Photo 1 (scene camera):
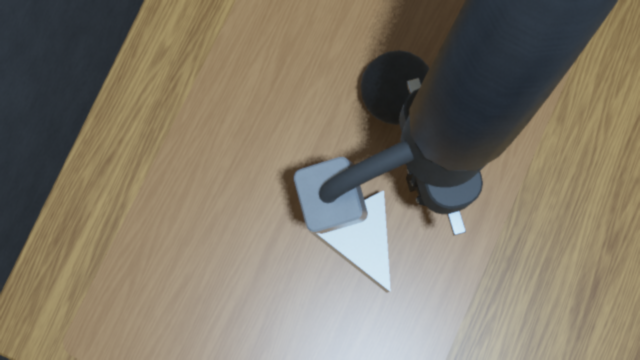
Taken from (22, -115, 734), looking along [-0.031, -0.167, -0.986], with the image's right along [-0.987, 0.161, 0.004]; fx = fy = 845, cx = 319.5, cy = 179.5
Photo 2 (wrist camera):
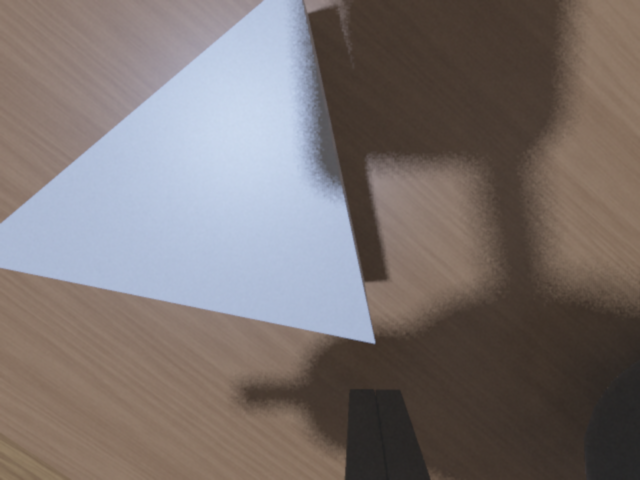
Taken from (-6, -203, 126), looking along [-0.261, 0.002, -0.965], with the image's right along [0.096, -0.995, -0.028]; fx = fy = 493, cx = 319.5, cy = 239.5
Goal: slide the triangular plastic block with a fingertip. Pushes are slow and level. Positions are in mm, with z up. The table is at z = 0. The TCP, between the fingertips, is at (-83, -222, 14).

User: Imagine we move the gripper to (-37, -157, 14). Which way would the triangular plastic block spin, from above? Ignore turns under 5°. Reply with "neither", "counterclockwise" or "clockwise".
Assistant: clockwise

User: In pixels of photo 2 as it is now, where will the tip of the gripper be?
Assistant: (128, 222)
